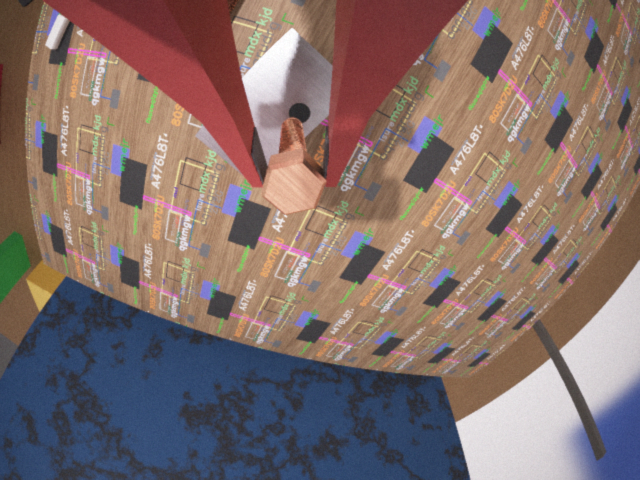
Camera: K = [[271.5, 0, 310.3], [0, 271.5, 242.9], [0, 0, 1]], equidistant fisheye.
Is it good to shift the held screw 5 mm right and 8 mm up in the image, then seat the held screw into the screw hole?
No. Tilt the held screw's rear end 2 degrees left and 5 degrees up in the image, pivoting on its tip. Then make that move, and slide it straight in.
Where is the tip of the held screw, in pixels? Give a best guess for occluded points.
[292, 127]
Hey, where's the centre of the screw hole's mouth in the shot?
[299, 113]
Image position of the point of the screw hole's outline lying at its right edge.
[310, 113]
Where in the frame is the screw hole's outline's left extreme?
[288, 113]
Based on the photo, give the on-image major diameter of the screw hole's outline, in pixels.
22 px
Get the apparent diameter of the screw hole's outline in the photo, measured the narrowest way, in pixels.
21 px
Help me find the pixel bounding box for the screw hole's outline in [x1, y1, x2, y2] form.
[288, 102, 310, 123]
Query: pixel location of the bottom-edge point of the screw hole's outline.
[299, 123]
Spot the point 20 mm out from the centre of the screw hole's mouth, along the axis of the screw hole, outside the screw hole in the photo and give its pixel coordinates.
[299, 116]
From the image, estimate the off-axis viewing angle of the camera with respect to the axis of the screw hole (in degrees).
8 degrees
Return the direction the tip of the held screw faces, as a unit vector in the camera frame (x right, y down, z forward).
[-0.07, -0.64, 0.77]
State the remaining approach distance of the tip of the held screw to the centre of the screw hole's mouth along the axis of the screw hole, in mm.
Can't tell exactly from nearly end-on: roughly 4 to 27 mm. A look from the side would settle it.
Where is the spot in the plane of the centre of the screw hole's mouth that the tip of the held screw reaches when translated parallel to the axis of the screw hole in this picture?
[292, 123]
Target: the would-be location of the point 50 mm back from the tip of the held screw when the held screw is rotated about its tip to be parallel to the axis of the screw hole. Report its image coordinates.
[289, 143]
